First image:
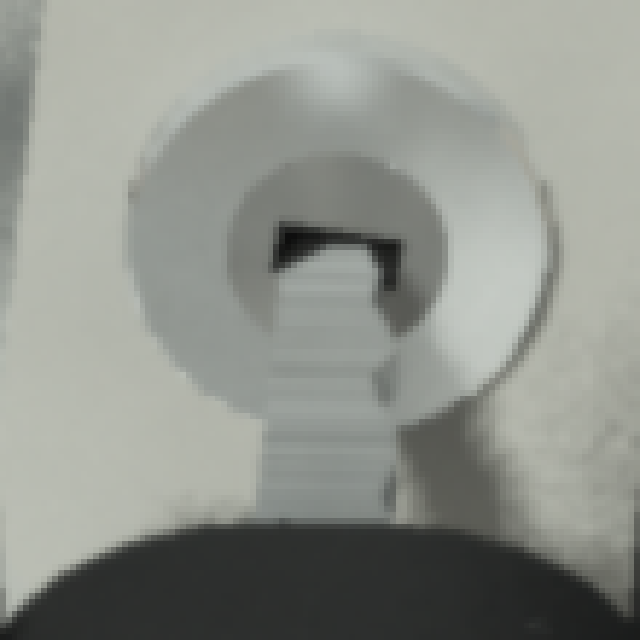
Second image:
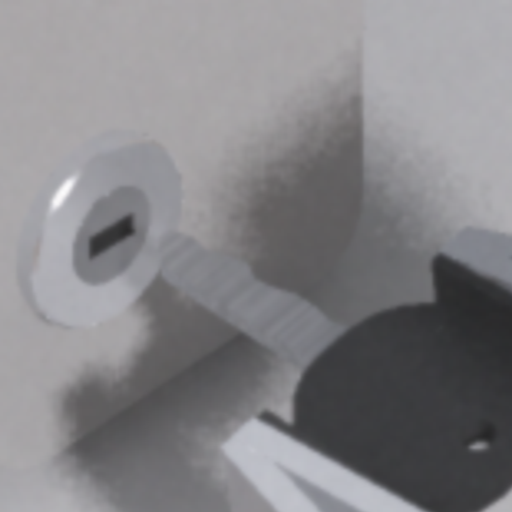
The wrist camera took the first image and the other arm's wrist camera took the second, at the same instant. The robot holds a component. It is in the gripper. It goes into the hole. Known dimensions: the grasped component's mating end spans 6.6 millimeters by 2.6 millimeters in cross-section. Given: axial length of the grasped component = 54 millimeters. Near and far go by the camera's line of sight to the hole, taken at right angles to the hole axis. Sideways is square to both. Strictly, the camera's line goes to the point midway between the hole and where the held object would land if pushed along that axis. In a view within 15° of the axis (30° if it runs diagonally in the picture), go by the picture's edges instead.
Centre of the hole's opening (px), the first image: (337, 256)
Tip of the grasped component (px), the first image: (346, 270)
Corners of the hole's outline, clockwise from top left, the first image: (278, 221), (405, 240), (395, 290), (270, 271)
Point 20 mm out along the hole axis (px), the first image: (335, 432)
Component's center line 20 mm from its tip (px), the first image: (335, 462)
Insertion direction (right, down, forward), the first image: [0.00, -0.51, 0.86]
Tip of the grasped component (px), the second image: (165, 242)
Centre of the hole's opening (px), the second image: (111, 235)
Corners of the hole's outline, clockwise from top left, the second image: (88, 237), (133, 211), (134, 233), (89, 260)
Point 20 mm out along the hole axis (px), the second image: (228, 309)
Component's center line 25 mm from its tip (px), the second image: (316, 340)
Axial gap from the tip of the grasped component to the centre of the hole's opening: 9.6 mm
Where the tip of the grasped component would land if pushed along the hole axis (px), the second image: (110, 208)
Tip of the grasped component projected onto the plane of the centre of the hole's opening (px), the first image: (347, 193)
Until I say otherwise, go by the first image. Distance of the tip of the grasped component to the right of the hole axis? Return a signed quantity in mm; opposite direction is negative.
0.5
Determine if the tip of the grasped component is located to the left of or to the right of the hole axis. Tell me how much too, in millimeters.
0.5 mm right
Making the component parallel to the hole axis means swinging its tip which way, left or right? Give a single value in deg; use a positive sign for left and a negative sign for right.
1
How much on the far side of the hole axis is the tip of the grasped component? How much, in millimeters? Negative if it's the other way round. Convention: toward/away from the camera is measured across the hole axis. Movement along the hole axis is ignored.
-3.9
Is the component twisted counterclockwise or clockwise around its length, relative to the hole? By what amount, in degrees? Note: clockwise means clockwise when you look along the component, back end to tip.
9° counterclockwise
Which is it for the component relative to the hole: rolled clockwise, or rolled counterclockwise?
Counterclockwise
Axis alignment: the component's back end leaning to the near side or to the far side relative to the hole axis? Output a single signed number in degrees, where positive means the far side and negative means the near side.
0
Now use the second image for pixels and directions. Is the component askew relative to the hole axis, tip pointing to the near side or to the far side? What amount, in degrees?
1° to the far side
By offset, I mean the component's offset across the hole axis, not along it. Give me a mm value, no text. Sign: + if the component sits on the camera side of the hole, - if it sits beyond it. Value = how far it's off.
2.9
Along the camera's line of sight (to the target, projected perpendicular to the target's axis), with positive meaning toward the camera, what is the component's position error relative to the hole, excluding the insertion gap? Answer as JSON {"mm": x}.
{"mm": 2.9}
